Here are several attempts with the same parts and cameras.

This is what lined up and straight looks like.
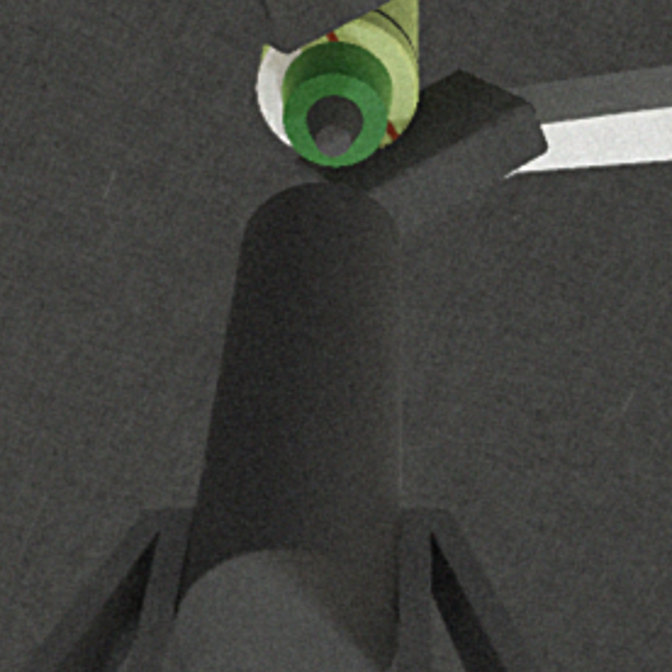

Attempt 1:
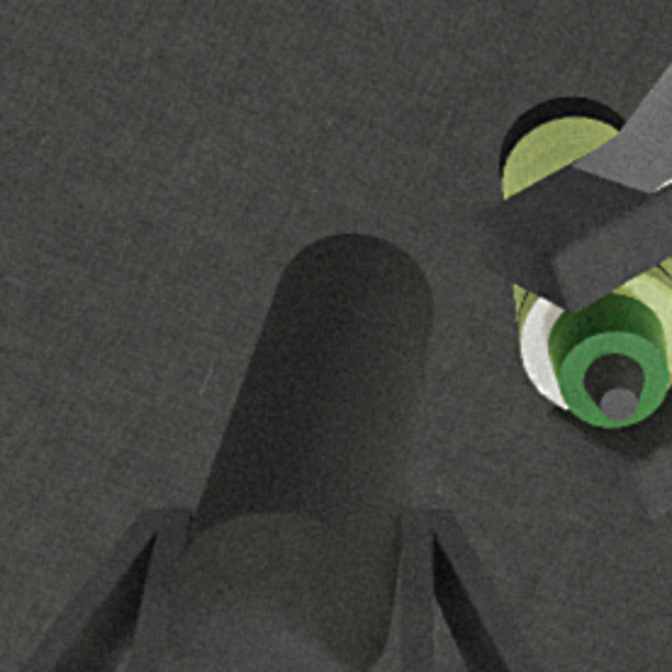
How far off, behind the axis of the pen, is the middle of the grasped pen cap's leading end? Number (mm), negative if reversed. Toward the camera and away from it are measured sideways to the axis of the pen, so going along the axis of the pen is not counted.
-15.9
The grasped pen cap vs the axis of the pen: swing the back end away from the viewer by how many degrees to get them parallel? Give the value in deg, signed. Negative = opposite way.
4
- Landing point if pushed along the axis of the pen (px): [355, 299]
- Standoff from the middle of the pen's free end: 1.6 mm

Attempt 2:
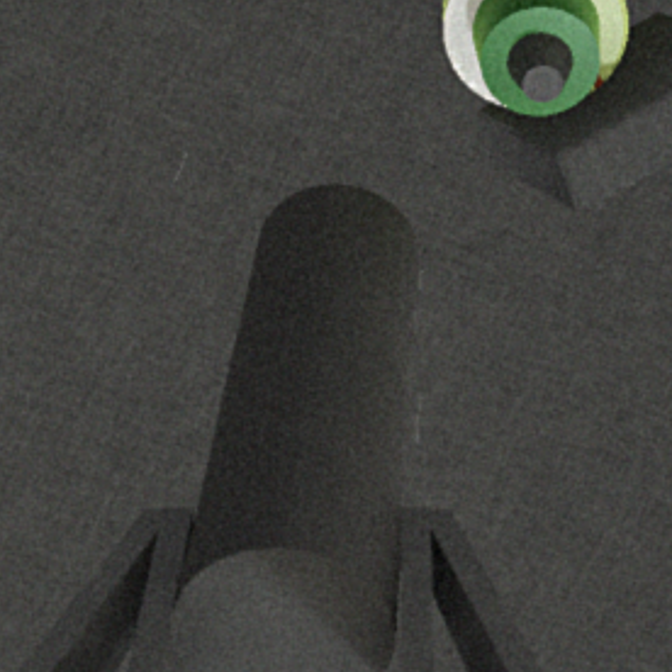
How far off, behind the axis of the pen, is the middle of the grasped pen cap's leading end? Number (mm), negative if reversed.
18.2
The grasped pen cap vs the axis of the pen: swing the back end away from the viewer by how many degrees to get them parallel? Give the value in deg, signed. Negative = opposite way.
0
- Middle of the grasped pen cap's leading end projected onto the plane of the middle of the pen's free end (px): [340, 233]
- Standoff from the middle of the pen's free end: 3.9 mm

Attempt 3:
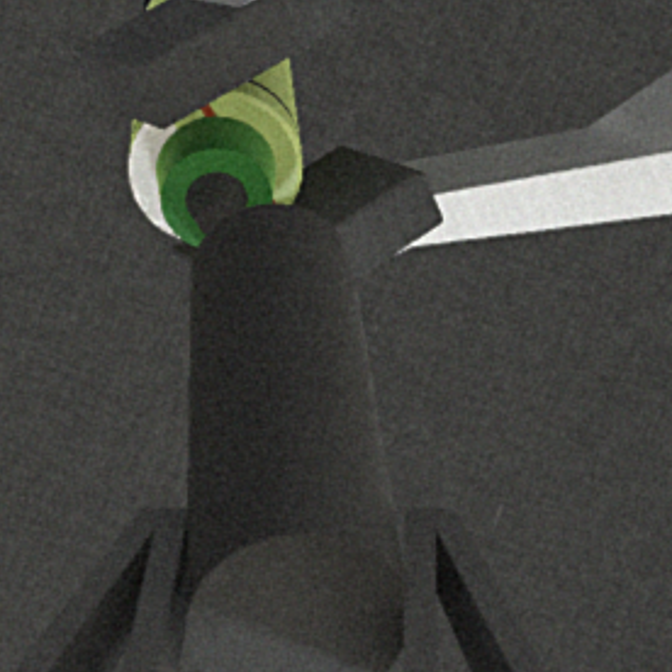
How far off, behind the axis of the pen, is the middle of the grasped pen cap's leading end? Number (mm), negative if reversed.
2.4
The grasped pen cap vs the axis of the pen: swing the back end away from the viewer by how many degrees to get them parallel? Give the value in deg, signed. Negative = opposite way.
-1
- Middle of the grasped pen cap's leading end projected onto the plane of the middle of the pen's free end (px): [269, 237]
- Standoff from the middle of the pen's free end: 8.7 mm

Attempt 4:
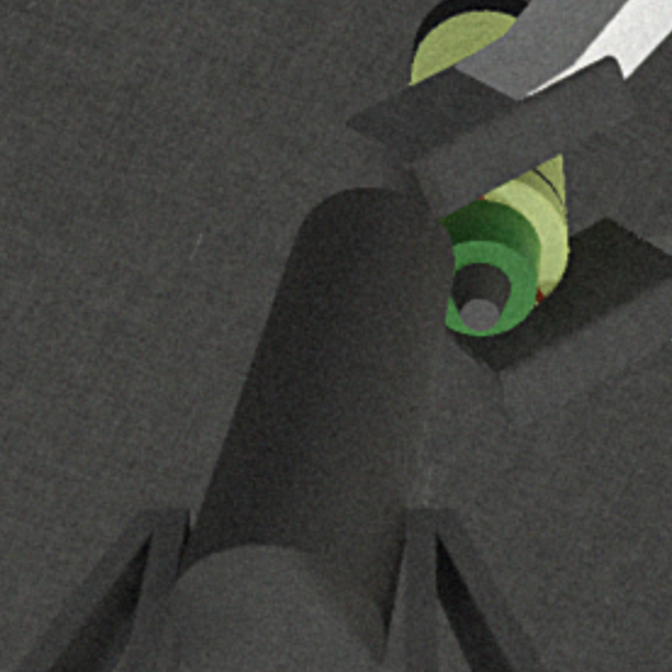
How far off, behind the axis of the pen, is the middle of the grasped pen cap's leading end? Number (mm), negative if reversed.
-8.2
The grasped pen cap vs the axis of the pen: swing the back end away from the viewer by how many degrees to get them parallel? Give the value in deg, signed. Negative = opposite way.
0
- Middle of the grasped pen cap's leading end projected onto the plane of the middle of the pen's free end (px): [376, 244]
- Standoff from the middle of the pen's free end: 2.5 mm

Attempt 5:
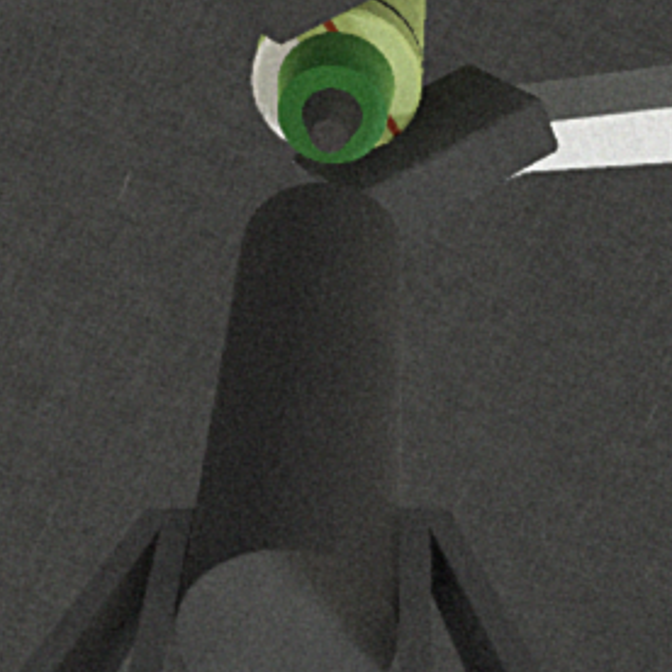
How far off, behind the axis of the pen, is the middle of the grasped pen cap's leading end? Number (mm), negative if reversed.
5.5
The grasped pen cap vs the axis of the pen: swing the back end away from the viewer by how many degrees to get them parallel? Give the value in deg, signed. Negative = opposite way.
0
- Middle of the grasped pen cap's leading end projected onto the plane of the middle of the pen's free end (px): [332, 179]
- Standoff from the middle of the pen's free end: 15.6 mm

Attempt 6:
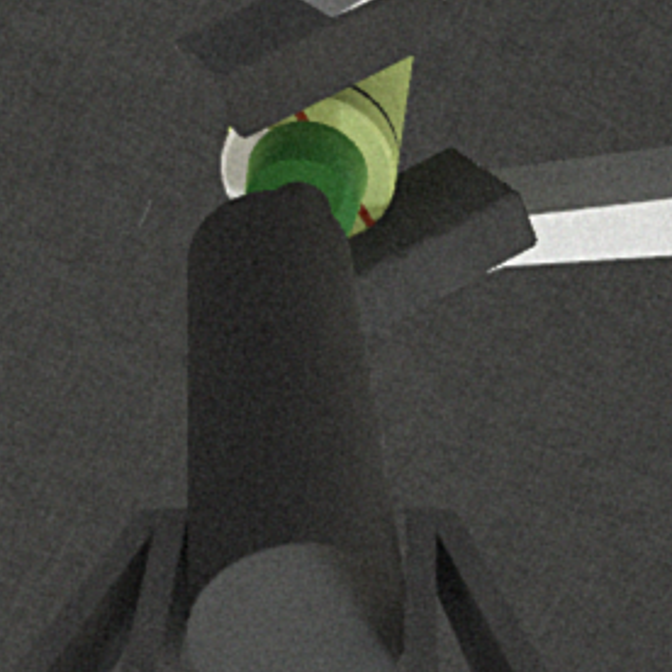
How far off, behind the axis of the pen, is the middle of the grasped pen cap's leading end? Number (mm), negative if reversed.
0.6
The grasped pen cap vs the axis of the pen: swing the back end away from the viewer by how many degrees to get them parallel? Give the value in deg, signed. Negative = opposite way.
4
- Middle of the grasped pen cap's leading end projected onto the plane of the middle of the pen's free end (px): [275, 233]
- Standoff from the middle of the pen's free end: 5.3 mm

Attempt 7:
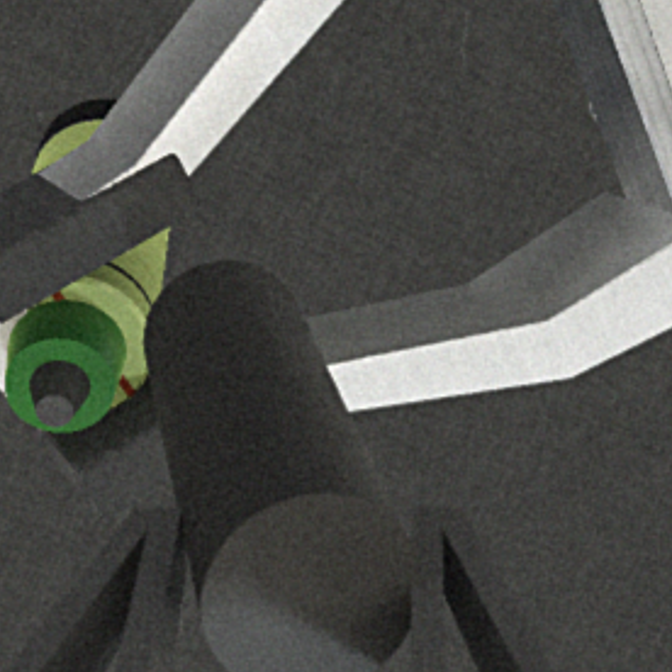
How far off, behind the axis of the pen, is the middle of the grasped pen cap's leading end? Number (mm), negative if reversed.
-16.0
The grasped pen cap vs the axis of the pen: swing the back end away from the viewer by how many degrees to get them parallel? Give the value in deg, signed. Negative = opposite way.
10
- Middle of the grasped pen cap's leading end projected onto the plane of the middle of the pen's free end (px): [224, 308]
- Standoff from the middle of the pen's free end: 5.9 mm
